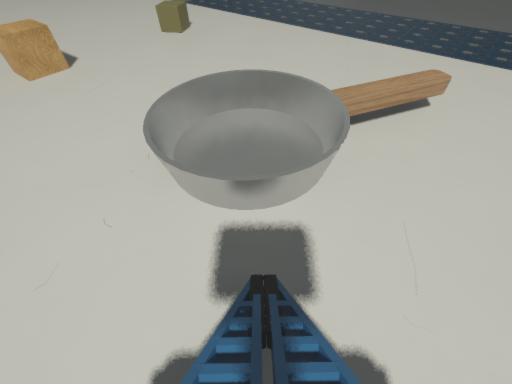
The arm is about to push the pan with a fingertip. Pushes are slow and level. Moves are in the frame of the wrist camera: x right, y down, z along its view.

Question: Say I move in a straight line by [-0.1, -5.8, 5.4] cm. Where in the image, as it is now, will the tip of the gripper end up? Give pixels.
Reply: [260, 168]

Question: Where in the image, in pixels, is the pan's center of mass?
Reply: [259, 135]

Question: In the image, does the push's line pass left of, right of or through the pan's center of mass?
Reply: Through it

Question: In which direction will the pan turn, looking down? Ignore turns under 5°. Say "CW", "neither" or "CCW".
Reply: neither

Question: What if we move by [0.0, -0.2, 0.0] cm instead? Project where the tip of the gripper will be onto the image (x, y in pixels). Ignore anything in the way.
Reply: [263, 277]
